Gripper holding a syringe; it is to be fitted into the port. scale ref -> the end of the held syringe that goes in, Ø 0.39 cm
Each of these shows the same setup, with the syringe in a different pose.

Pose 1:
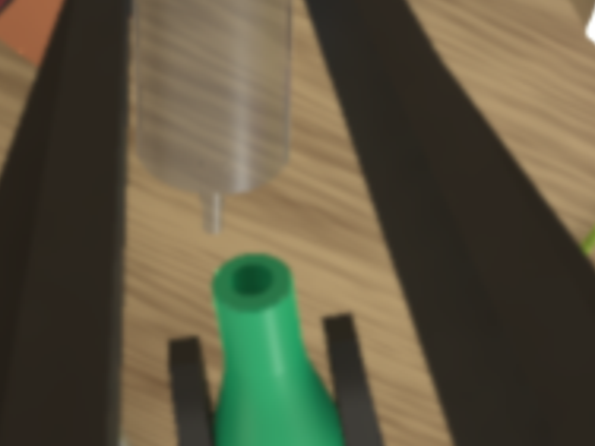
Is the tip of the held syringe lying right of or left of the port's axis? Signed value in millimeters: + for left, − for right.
4.5
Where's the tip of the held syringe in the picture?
(212, 227)
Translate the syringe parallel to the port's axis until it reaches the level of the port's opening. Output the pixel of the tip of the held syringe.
(222, 279)

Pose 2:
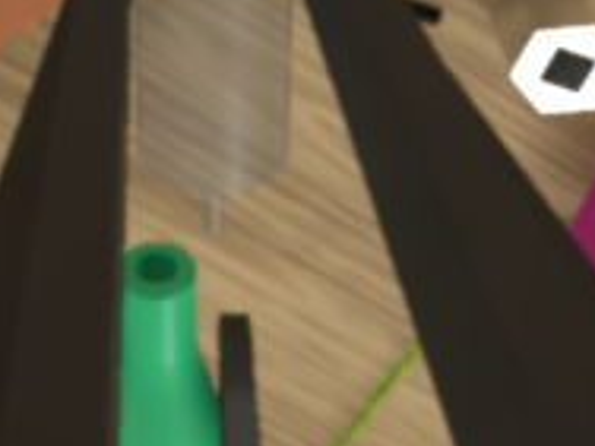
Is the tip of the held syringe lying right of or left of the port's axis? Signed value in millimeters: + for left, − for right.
-8.7
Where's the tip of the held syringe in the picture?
(212, 226)
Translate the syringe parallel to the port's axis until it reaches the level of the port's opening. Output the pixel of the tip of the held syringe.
(212, 264)

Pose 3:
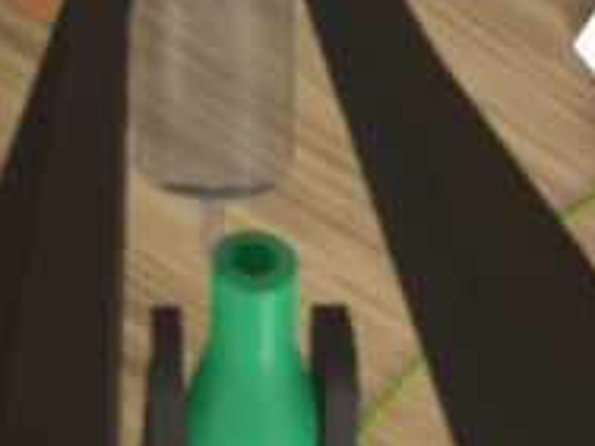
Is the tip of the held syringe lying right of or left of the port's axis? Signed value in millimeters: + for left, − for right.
5.8
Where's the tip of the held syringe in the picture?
(213, 255)
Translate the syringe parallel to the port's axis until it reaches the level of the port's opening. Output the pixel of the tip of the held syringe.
(213, 258)

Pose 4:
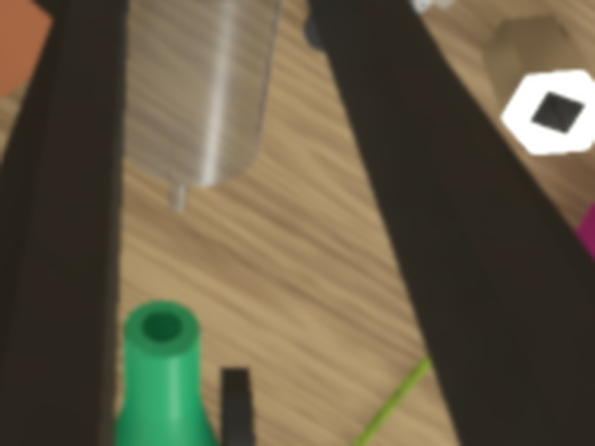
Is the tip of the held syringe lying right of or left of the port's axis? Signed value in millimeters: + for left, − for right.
-2.7
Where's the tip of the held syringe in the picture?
(177, 204)
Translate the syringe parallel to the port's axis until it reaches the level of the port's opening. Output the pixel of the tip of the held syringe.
(178, 326)
